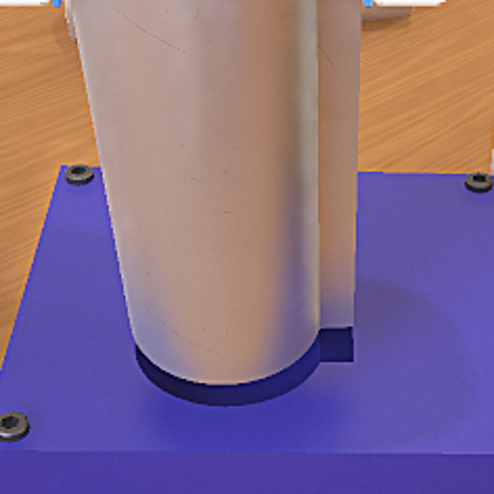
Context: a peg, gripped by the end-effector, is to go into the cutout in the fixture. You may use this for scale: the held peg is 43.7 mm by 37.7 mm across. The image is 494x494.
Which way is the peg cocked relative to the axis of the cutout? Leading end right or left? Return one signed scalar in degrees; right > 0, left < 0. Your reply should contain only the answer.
1
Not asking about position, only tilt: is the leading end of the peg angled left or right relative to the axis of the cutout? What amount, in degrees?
right, 1°
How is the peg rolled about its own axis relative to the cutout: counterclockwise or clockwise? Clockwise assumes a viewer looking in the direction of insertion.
counterclockwise
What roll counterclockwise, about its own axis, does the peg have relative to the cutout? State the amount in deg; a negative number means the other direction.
4
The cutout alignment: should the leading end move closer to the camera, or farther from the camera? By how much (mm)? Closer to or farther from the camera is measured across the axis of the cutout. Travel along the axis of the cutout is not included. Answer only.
farther, 6.7 mm
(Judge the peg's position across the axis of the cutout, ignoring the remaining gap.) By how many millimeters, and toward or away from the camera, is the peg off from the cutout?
6.7 mm toward the camera.
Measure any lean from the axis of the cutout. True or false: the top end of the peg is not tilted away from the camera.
True
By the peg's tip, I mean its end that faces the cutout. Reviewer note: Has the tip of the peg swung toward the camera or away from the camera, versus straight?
The tip has swung 5° away from the camera.
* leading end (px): (227, 319)
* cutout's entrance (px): (230, 342)
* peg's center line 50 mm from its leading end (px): (206, 98)
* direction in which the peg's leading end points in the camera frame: [-0.03, 0.61, 0.79]
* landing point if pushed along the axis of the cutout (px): (230, 363)
